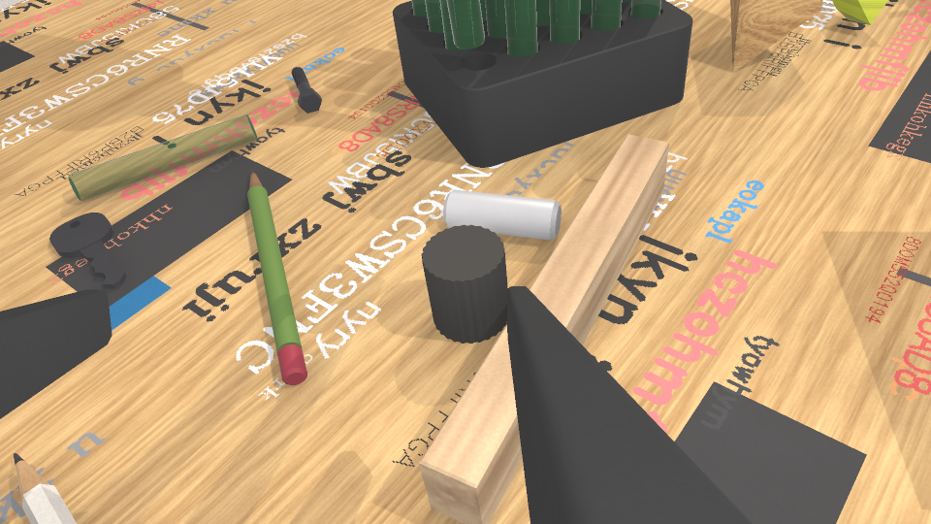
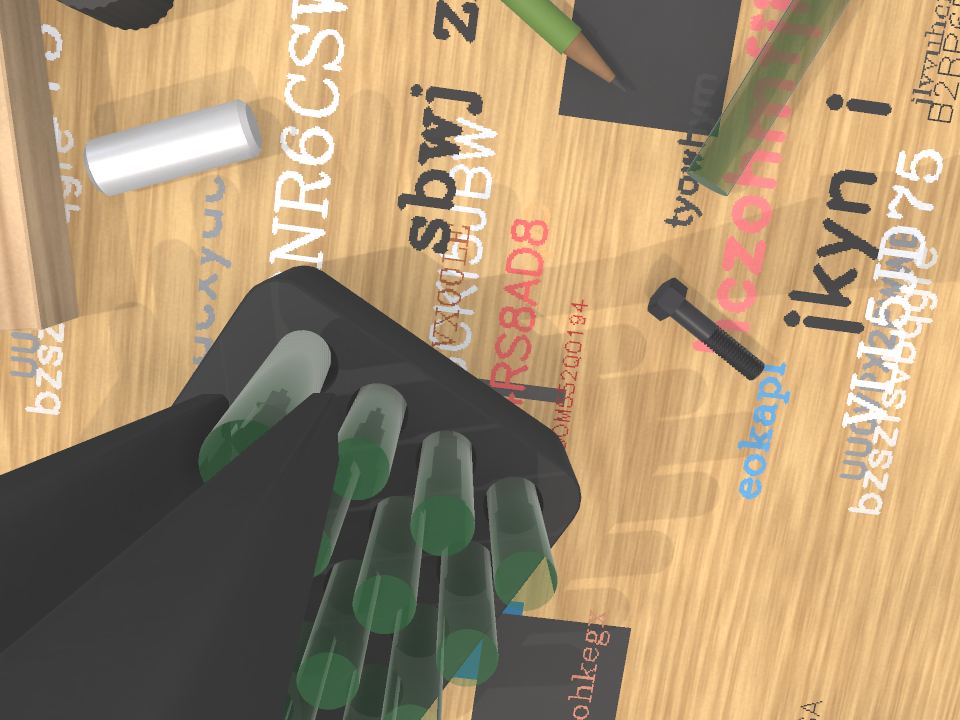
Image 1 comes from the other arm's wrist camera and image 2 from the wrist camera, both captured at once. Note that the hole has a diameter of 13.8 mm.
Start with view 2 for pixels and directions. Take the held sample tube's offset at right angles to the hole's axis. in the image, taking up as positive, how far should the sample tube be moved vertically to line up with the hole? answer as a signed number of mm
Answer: -3.7 mm

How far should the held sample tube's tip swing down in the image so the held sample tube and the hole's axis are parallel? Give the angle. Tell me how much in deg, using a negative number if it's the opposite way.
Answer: 0

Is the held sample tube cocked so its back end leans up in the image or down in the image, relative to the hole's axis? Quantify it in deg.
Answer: 0°
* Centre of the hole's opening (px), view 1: (478, 61)
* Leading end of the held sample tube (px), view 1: (469, 43)
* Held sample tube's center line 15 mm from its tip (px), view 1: (463, 3)
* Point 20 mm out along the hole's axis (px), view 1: (474, 11)
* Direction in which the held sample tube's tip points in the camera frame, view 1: [0.15, 0.74, 0.65]
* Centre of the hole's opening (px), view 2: (307, 366)
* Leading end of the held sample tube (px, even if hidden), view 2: (303, 356)
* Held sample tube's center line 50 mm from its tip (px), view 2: (270, 416)
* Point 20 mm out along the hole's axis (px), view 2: (290, 385)
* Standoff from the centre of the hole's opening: 9.2 mm
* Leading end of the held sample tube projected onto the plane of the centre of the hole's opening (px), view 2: (310, 349)
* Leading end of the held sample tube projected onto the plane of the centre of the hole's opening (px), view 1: (472, 65)

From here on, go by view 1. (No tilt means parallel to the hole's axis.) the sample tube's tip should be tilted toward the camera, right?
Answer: no
